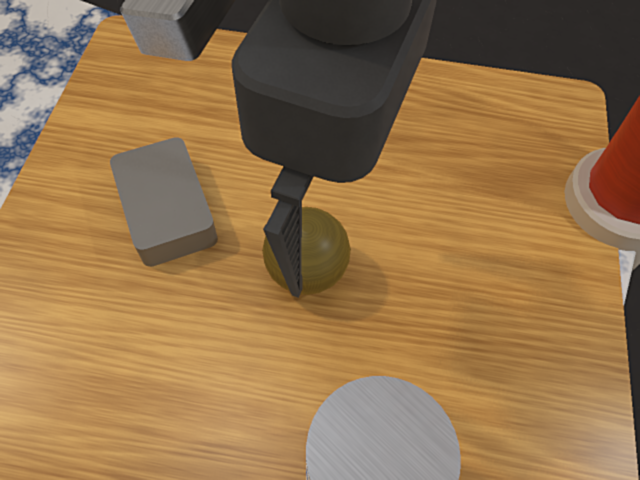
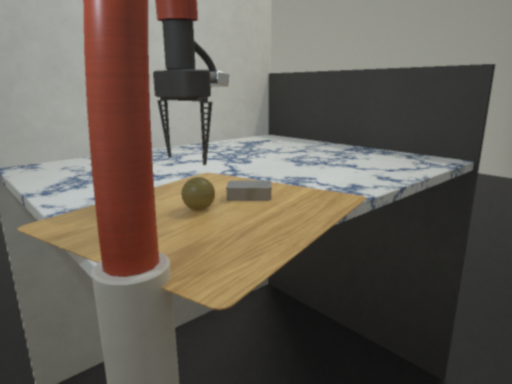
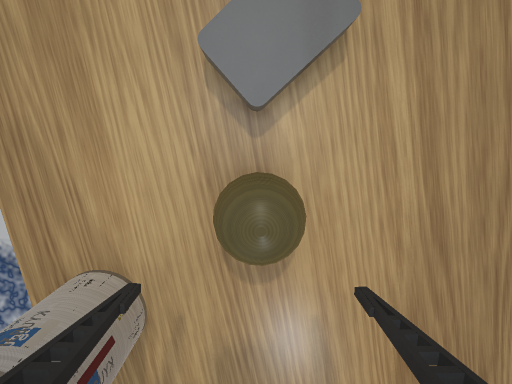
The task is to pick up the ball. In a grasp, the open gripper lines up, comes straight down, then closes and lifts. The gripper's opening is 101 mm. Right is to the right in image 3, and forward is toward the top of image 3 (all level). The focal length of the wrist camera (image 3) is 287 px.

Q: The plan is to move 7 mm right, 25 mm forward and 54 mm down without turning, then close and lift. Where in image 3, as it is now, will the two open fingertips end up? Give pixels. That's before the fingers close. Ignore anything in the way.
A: [182, 209] and [338, 212]

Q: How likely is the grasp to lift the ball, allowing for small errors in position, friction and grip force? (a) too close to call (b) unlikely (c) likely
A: a
